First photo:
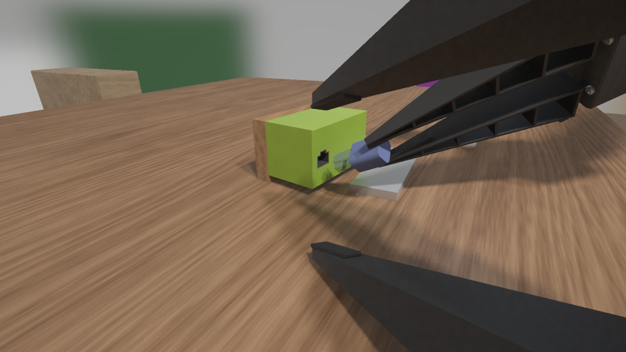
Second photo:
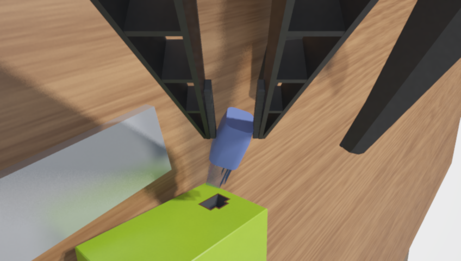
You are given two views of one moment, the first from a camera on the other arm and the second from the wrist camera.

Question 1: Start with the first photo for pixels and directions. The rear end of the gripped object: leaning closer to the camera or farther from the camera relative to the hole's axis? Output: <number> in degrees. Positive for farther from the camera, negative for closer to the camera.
-13
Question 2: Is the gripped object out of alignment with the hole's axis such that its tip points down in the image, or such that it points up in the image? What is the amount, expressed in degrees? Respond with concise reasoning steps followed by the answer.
Tip at [338, 163]
30 mm back along its center line: [376, 151]
If it were straight, that would be at [380, 174]
The difference has a component of 20.8 px up in the image
At about 1.68 px/mm, that's 20.8 / 1.68 = 12.4 mm
Its rear end leans asin(12.4 / 30) = 24° that way, so its tip points down in the image
Answer: Down, 24°
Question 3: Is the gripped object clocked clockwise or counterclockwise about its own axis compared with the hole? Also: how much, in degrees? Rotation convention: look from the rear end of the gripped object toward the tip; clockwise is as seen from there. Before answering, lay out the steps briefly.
Across its tip, its midline runs from [337, 171] to [340, 156]
Matched to the hole, that would run from [333, 166] to [343, 161]
So it's rolled about 42° counterclockwise
Answer: Counterclockwise, 42°
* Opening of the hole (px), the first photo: [323, 159]
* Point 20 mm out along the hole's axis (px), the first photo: [348, 165]
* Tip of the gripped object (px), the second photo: [213, 178]
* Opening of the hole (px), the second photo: [214, 201]
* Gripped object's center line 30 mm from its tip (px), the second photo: [235, 130]
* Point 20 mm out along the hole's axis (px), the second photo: [213, 163]
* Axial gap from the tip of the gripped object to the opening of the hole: 12.5 mm
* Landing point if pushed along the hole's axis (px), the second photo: [214, 201]
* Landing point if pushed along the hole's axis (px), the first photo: [323, 159]
